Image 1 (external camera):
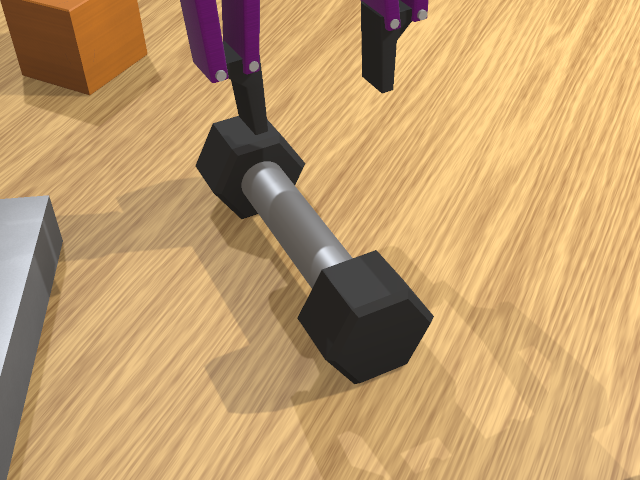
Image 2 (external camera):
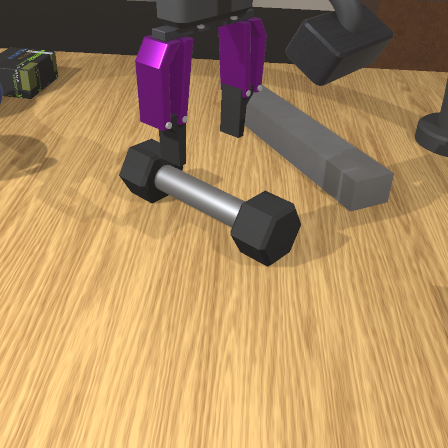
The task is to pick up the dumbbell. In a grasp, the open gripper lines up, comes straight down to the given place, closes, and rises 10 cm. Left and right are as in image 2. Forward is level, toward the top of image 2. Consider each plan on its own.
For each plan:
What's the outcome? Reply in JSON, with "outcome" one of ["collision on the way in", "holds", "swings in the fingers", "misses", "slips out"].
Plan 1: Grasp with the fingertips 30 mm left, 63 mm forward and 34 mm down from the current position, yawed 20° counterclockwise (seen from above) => {"outcome": "misses"}
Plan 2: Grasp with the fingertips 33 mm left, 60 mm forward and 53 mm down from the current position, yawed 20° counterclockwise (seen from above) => {"outcome": "slips out"}
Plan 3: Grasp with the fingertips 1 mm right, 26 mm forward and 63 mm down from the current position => {"outcome": "holds"}
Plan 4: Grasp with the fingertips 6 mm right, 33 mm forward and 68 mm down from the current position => {"outcome": "holds"}
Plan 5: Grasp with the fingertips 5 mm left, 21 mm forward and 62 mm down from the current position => {"outcome": "holds"}
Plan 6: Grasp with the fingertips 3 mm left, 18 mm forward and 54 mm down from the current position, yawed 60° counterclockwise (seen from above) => {"outcome": "collision on the way in"}
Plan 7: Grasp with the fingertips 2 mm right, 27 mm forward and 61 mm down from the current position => {"outcome": "holds"}
